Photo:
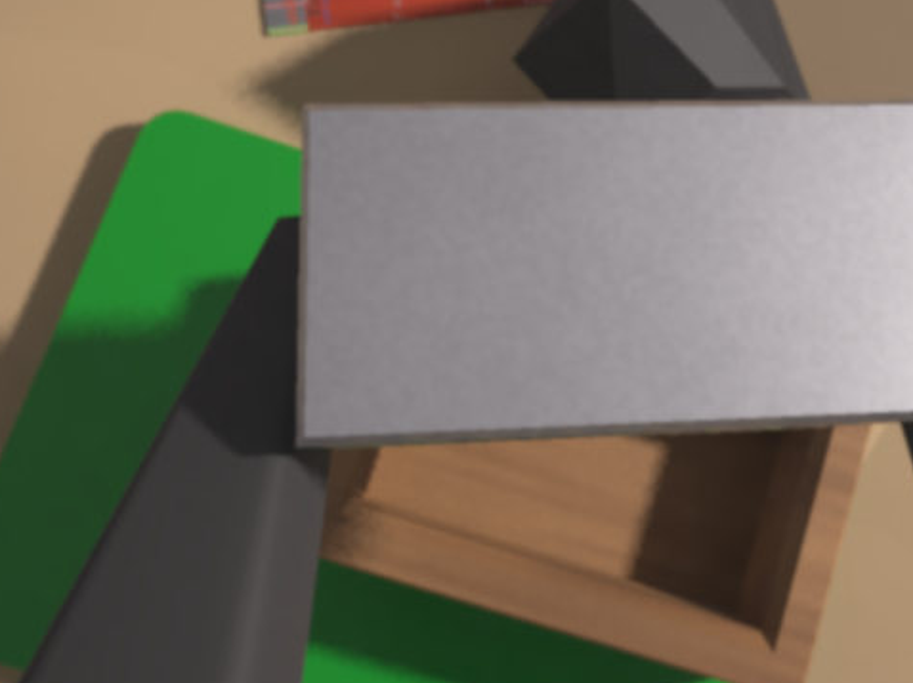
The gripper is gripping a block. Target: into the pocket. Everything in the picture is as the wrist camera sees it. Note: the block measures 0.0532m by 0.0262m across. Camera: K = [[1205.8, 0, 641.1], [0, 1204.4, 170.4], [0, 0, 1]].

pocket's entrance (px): x=595, y=464
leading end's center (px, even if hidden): x=600, y=315
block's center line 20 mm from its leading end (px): x=620, y=291
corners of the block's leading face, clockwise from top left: x=360, y=208, x=820, y=199, x=838, y=420, x=358, y=441
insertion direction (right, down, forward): [-0.14, 0.20, 0.97]
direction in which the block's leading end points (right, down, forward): [-0.13, 0.22, 0.97]
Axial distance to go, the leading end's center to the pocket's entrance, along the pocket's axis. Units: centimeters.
Can't tell exactly from nearly end-on: about 1.70 to 3.50 cm. A look from the side would settle it.
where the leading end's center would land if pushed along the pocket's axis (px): x=576, y=332
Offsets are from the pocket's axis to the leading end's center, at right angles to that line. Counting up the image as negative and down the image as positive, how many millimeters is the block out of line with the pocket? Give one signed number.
-17.0 mm
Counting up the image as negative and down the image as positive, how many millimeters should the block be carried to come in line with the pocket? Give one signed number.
+17.0 mm
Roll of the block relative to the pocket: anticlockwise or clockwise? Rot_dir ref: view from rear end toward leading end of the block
anticlockwise
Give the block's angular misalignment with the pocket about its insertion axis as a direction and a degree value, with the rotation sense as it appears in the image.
anticlockwise 20 deg
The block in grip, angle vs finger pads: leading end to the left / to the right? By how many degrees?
2 degrees left
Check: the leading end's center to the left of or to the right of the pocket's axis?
left
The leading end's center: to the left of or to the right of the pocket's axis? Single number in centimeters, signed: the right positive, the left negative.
-0.27
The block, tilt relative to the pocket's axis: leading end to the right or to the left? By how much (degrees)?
1 degree right
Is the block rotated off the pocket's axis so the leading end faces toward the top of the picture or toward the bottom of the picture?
down
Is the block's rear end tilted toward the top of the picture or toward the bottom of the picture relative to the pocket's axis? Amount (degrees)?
2 degrees up
